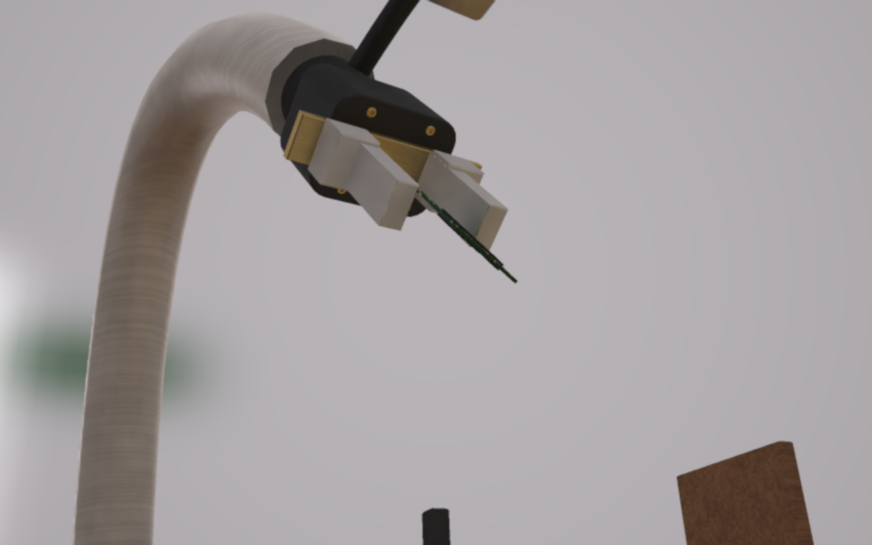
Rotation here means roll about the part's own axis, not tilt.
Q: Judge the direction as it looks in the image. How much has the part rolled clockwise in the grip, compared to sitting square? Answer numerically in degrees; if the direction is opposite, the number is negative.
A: 24
